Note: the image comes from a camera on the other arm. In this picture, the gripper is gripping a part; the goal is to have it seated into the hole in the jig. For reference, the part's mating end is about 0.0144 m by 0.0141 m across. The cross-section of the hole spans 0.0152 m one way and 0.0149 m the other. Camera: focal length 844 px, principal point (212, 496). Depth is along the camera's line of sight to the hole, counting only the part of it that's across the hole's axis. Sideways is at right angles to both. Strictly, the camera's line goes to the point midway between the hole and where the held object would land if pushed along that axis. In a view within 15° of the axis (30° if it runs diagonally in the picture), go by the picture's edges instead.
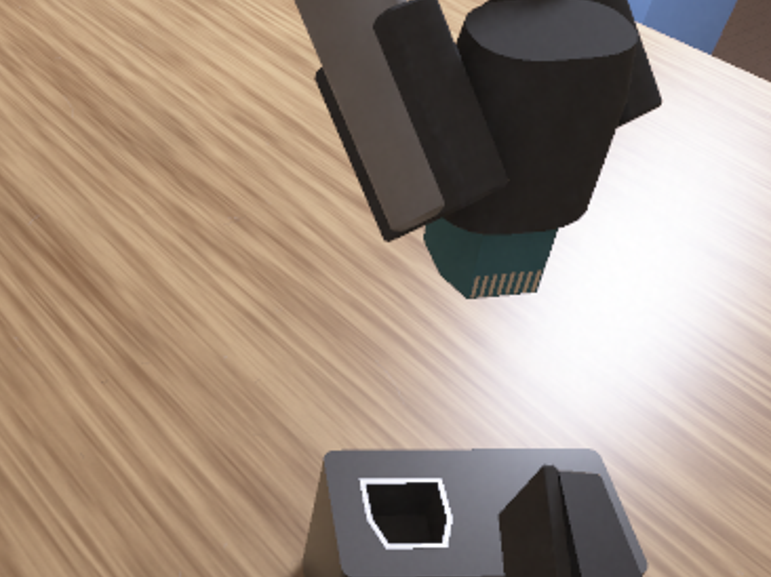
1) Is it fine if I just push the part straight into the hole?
Not yet. Swing the part's rear end 3° right, pivoting on its tip. Turn it 4° clockwise, as seen from its rear end. Move the part 1.4 mm right and 0.8 mm farther from the camera. Then push it straight in.
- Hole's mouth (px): (408, 512)
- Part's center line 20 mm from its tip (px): (521, 131)
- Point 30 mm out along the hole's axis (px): (446, 404)
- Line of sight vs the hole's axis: 40°
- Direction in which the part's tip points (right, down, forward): [0.03, 0.62, 0.78]
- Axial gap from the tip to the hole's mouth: 58.2 mm
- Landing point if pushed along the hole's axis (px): (400, 513)
